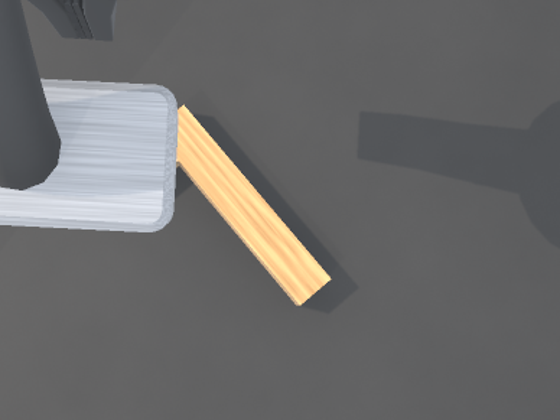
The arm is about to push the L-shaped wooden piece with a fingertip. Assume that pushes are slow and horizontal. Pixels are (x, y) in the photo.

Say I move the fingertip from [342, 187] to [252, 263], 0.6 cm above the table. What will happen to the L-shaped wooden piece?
It slides, and turns clockwise by about 30° (seen from above).
